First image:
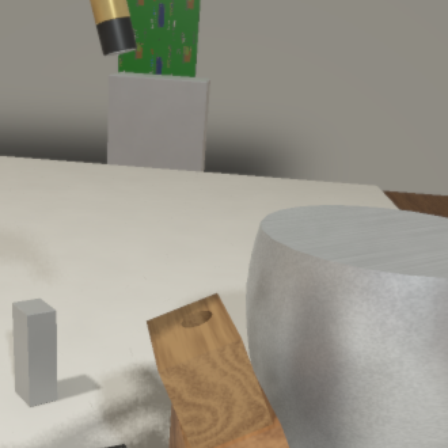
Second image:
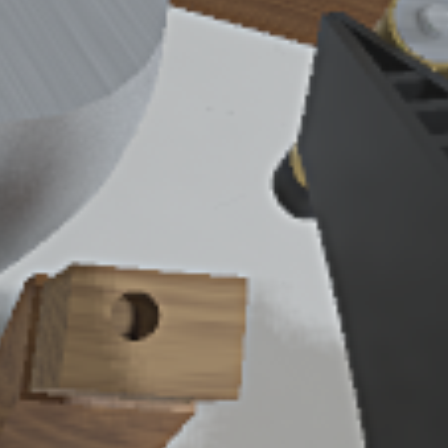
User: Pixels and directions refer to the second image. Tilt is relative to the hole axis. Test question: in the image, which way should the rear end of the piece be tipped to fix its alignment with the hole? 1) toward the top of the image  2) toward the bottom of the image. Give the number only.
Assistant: 2

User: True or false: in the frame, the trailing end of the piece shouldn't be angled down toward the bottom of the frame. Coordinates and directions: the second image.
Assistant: False

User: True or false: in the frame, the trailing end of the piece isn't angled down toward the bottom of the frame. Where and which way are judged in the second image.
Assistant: True

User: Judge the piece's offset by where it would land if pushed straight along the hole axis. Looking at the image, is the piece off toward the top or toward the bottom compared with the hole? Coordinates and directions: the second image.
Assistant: It's off toward the top of the image.

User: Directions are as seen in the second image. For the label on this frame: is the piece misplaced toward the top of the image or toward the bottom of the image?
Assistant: Top
